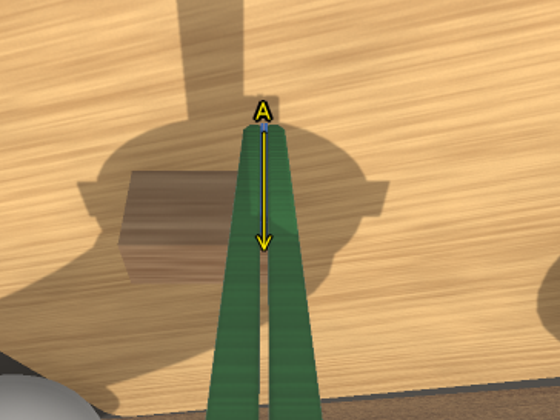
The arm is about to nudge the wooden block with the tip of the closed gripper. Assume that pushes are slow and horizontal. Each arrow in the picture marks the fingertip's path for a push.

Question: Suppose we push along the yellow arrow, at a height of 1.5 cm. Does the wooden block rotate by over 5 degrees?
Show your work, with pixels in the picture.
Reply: The push goes from (264, 132) to (264, 248).
In the picture, it goes mostly down.
The center of mass is at (204, 227). Projected to the push's height, it's at (204, 232).
The push's line passes right of the center of mass.
Pushing down, right of the center of mass, turns it clockwise.
Answer: Yes
